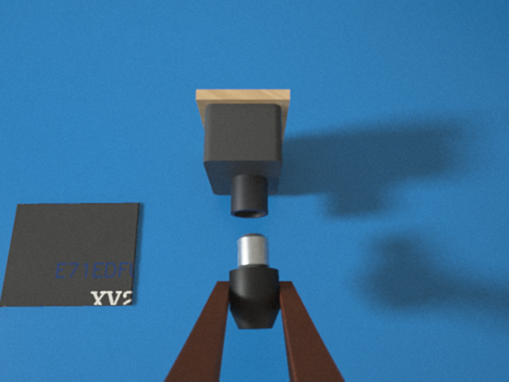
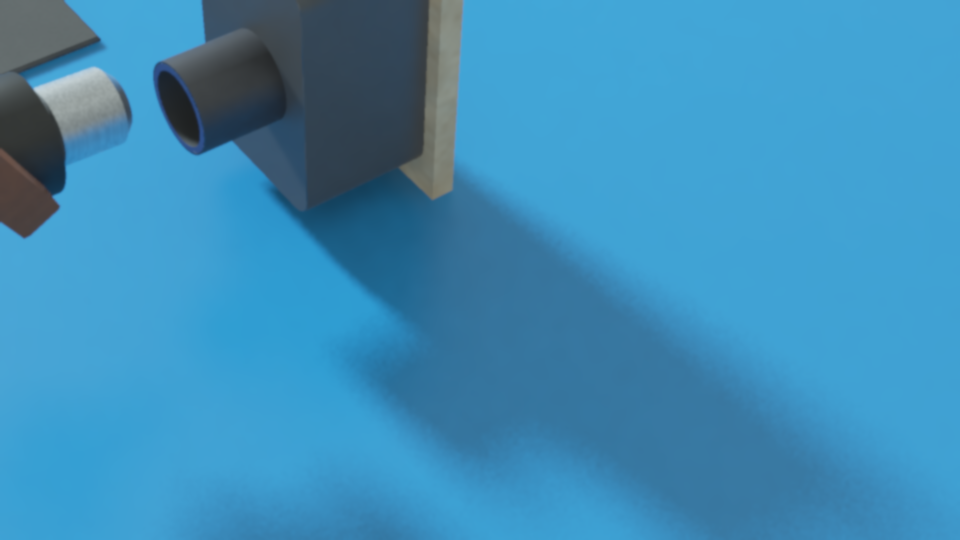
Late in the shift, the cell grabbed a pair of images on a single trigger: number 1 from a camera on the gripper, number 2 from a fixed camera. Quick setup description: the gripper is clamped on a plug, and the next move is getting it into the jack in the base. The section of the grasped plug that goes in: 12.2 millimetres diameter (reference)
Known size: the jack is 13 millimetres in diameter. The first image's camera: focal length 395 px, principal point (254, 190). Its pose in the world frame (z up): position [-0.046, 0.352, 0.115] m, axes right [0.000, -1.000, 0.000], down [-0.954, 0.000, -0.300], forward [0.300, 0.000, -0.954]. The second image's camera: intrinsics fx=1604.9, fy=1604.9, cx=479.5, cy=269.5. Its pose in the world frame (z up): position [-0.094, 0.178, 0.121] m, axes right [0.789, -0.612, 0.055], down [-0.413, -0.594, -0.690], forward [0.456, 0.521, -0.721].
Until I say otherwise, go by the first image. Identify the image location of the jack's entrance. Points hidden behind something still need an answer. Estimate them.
(249, 214)
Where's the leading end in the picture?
(252, 235)
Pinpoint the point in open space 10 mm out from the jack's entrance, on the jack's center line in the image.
(249, 237)
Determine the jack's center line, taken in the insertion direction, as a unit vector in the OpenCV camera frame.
[0.00, -0.95, 0.30]
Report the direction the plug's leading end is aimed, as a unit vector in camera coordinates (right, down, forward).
[-0.03, -0.93, 0.36]
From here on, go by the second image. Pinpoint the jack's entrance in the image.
(178, 108)
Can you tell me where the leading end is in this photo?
(117, 102)
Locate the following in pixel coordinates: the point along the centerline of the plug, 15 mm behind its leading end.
(27, 135)
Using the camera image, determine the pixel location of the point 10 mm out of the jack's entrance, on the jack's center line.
(122, 132)
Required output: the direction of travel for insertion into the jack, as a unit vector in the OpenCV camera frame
[0.79, -0.41, 0.46]
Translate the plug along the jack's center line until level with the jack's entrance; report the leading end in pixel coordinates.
(180, 76)
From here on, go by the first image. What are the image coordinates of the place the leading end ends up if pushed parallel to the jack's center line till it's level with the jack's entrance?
(252, 209)
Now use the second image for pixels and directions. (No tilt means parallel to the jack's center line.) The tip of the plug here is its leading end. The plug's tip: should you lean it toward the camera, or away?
toward
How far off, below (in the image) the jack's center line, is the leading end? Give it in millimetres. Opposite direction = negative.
-4.5
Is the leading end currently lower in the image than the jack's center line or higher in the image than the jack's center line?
higher
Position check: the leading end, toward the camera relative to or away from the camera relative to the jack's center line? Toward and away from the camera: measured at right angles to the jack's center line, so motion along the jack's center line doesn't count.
toward
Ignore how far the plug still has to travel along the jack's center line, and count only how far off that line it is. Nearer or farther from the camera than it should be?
nearer
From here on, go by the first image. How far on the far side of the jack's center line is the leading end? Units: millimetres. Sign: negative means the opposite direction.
-7.7
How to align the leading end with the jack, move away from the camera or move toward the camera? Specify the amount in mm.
away, 7.7 mm
